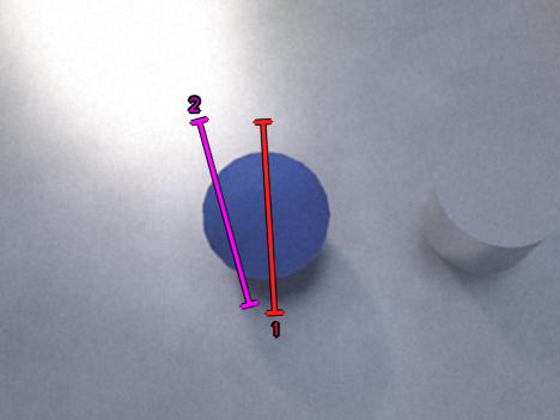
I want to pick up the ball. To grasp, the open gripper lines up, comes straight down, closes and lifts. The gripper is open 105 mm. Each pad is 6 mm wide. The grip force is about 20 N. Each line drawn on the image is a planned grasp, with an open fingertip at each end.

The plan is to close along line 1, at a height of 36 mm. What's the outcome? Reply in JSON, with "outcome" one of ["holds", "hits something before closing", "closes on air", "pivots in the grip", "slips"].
{"outcome": "holds"}
